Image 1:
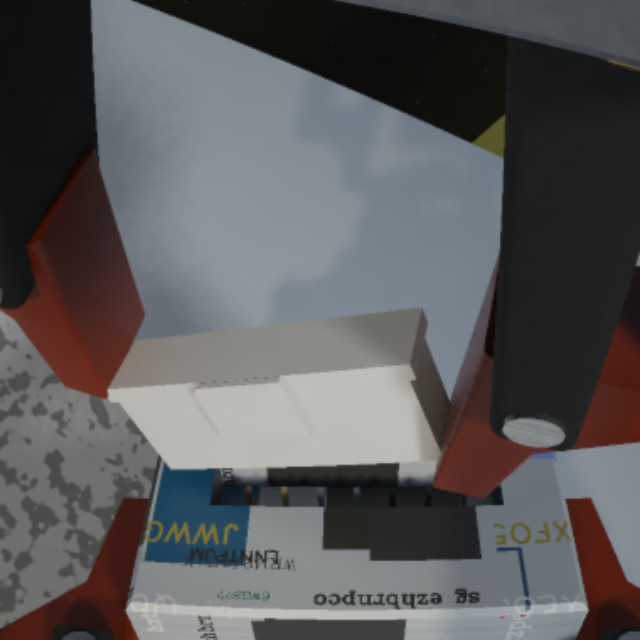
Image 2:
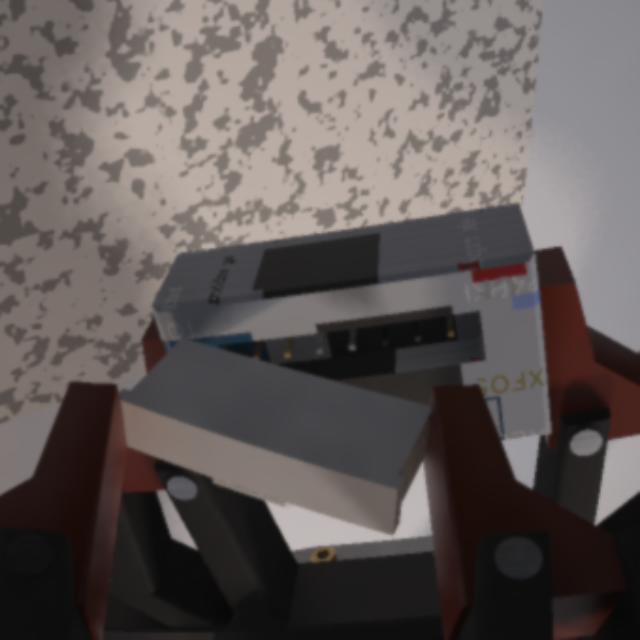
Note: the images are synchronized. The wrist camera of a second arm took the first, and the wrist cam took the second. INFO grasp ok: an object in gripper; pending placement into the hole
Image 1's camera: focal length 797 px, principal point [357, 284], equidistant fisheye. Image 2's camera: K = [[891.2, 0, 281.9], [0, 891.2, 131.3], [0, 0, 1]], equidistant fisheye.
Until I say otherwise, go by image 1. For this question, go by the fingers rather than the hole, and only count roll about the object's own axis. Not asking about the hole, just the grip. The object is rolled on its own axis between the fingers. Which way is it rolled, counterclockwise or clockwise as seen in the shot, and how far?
Counterclockwise, 2°

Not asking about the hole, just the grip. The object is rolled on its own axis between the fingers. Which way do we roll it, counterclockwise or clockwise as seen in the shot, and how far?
Clockwise, 2°

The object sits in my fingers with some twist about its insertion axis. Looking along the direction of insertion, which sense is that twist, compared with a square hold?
Counterclockwise

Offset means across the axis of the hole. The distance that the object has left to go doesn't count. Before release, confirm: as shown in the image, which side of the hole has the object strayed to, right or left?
Left

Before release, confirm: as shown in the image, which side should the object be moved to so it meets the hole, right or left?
Right

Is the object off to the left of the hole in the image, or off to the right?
It's off to the left.

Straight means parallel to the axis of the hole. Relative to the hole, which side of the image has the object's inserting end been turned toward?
Right

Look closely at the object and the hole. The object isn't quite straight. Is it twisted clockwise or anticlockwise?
clockwise

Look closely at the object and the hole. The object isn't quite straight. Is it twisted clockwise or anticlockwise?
clockwise
